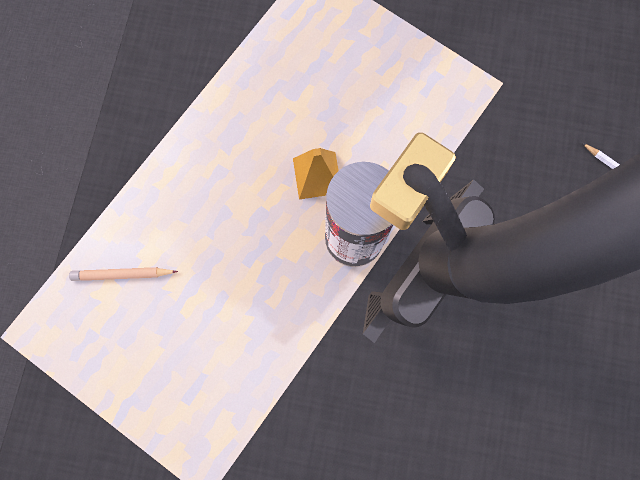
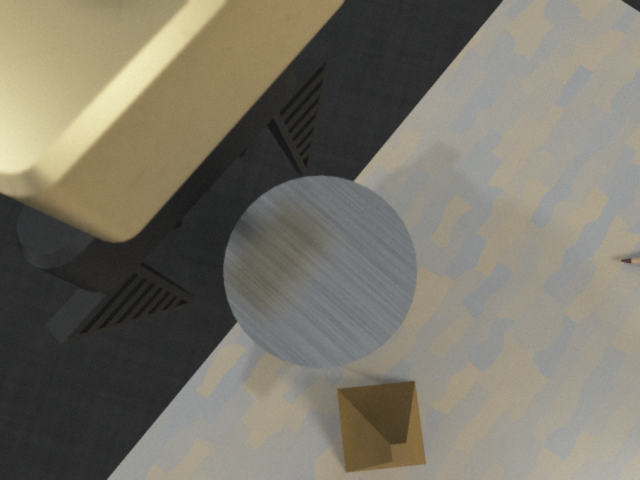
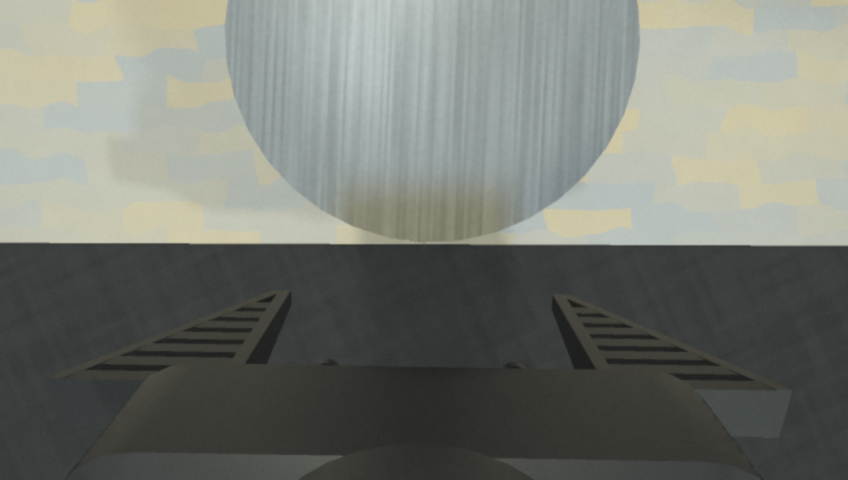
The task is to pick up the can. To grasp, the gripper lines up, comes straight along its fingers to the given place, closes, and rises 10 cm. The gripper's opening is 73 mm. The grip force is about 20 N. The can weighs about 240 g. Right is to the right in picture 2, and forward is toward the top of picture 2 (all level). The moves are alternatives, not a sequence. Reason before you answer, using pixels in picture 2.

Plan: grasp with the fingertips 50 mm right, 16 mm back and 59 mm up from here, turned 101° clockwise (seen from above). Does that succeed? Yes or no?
Open fingertips: (301, 160) and (444, 328)
Their height above the table: 107 mm
Way in: clear.
The fingers overlap it by 22 mm from their tips.
They meet a corner or a slope.
That's too steep for friction to hold.
Answer: No

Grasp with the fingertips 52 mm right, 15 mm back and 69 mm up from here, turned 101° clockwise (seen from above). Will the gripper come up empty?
Open fingertips: (308, 147) and (461, 325)
Their height above the table: 117 mm
Way in: clear.
The fingers overlap it by 14 mm from their tips.
They meet a corner or a slope.
That's too steep for friction to hold.
Answer: Yes.

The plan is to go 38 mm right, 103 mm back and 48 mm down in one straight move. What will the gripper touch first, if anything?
Path of the gripper's tip: (247, 233) to (332, 453)
Height above the table: 48 mm to 0 mm
After 28 mm, the body of the gripper hits the can at (266, 237).
Answer: The can
